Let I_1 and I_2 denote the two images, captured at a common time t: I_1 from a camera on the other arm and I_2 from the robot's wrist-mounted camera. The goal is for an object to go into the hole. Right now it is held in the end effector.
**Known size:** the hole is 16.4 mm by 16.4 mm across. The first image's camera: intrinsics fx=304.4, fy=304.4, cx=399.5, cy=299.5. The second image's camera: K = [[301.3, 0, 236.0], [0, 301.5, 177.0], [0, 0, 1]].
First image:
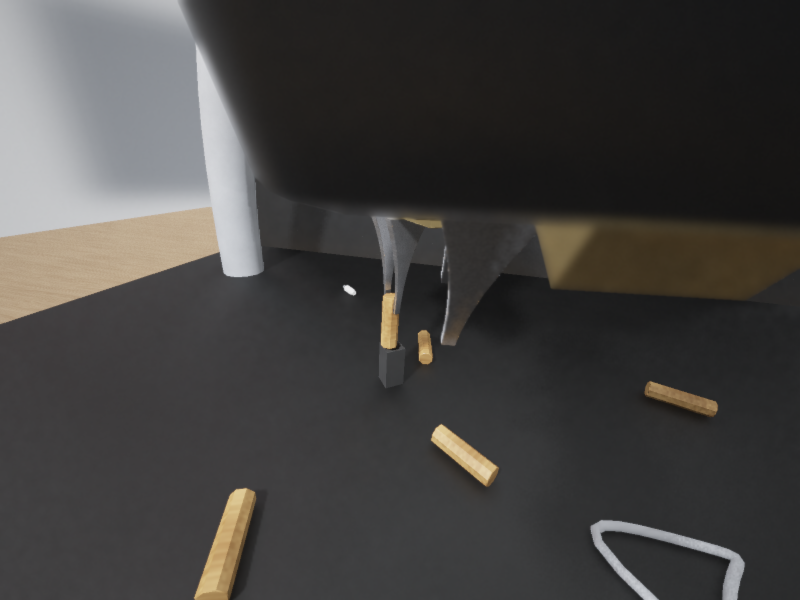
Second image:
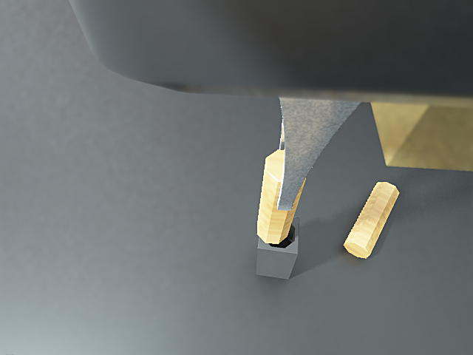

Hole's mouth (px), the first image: [392, 345]
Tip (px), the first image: [388, 344]
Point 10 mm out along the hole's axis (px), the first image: [392, 337]
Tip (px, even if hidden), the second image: [272, 229]
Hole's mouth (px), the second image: [279, 232]
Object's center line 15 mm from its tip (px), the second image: [275, 215]
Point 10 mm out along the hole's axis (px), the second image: [280, 223]
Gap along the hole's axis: 0.0015 m
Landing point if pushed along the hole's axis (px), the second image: [271, 231]
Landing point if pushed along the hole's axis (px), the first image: [388, 346]
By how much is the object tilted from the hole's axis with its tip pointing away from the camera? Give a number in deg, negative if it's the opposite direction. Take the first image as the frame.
-3
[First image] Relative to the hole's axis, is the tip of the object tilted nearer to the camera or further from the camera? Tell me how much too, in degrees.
Nearer, 3 degrees
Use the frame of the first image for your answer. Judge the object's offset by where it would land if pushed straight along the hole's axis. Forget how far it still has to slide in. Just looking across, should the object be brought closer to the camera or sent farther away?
farther away
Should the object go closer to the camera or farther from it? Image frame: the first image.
Farther
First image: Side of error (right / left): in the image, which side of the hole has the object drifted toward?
Left
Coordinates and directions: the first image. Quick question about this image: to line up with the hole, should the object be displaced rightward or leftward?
It should be displaced rightward.
